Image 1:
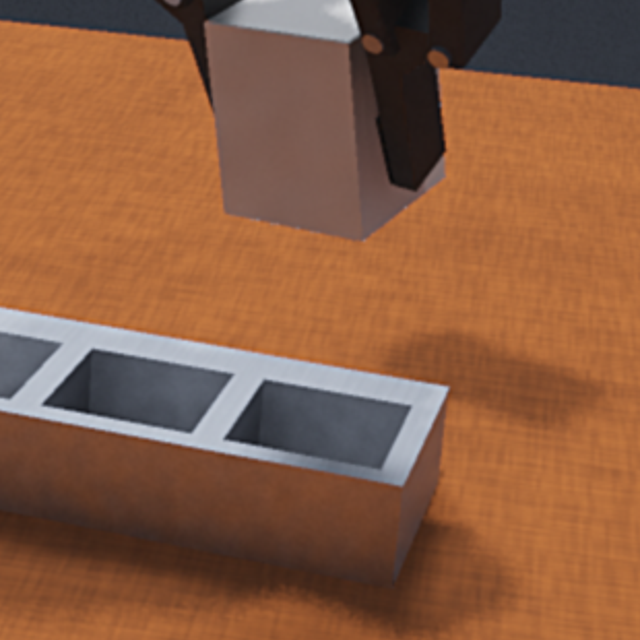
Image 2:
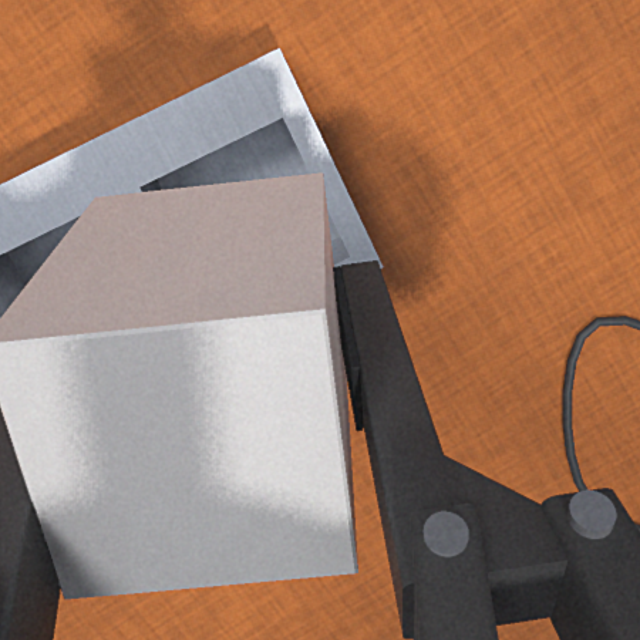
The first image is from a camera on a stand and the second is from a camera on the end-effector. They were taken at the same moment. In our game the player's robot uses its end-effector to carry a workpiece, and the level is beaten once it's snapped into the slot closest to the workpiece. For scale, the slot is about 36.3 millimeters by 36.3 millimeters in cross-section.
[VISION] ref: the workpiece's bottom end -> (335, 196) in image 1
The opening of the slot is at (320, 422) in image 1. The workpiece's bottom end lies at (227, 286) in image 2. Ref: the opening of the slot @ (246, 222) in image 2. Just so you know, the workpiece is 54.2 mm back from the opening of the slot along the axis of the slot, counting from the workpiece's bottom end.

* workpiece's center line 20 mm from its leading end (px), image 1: (329, 113)
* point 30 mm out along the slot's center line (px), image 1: (331, 300)
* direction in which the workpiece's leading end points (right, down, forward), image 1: [0.10, 0.91, 0.40]
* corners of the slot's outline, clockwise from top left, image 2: (139, 187), (282, 117), (350, 257), (212, 322)
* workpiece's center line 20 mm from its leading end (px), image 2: (211, 350)
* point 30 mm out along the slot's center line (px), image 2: (242, 254)
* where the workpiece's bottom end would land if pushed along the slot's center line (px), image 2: (239, 220)
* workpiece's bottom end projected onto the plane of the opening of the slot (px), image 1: (315, 419)
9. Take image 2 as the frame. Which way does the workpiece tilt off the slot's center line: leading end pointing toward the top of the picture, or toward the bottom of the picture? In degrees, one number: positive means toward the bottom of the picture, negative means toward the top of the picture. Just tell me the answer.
-9.9
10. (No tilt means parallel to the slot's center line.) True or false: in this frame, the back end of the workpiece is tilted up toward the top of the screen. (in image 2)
False
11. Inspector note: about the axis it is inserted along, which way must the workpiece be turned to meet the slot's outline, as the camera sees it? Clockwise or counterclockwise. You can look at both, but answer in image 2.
counterclockwise
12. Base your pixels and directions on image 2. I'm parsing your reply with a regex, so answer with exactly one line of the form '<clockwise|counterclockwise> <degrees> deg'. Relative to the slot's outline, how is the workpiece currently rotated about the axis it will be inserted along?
clockwise 18.6 deg
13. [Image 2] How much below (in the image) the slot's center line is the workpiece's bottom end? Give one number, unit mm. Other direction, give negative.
-0.6
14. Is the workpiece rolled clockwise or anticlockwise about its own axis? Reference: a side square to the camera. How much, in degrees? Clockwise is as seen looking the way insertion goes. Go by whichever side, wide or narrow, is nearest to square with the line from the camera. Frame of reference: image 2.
anticlockwise, 21.4°
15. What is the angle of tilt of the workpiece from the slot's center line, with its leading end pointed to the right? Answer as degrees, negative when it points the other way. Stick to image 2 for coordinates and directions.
3.6
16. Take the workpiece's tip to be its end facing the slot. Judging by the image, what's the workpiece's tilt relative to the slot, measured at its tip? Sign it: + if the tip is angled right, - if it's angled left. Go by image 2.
3.6°
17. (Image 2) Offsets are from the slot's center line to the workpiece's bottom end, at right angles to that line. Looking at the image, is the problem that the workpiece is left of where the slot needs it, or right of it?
It's left of it.
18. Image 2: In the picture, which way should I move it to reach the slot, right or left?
right
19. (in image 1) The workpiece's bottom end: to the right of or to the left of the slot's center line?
left
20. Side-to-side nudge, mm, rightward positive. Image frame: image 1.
1.1 mm
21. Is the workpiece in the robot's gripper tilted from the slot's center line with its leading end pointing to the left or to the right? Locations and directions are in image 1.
right
